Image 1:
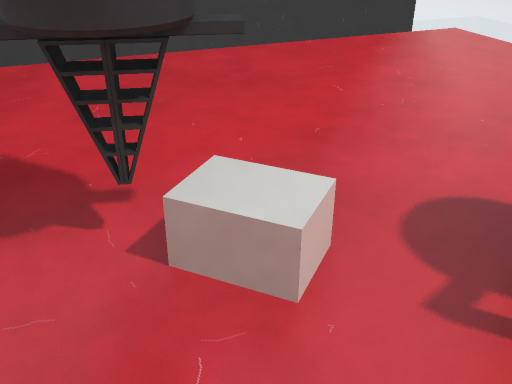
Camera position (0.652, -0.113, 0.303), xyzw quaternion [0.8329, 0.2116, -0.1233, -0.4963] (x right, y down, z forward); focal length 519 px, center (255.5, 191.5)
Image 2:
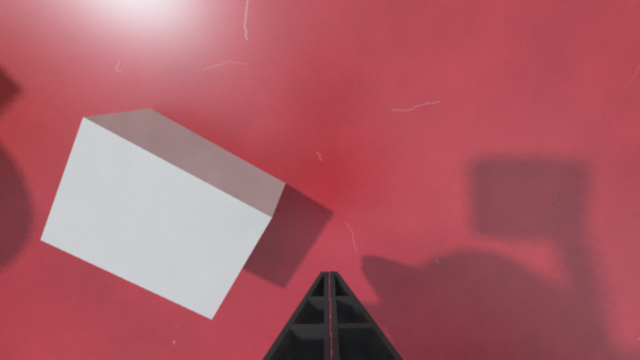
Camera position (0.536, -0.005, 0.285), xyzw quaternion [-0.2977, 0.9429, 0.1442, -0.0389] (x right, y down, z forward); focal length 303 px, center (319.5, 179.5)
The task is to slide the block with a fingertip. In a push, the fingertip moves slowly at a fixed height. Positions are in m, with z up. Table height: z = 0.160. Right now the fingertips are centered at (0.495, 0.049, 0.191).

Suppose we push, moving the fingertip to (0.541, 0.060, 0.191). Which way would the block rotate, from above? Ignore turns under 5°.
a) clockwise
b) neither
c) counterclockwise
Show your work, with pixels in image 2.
The push goes from (329, 281) to (205, 237).
In image 2, it goes mostly left.
The center of mass is at (179, 207). Projected to the push's height, it's at (162, 222).
The push's line passes through the center of mass.
Pushing left, through the center of mass, slides it with almost no turn.
Answer: b

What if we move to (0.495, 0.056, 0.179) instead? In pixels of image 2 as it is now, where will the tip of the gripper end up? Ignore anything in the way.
(320, 273)
